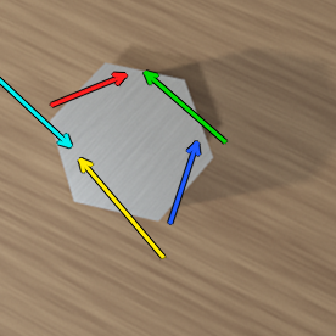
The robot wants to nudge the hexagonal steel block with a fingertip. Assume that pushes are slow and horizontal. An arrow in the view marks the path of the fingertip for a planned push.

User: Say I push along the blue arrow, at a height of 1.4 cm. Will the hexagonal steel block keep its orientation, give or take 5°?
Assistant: No.
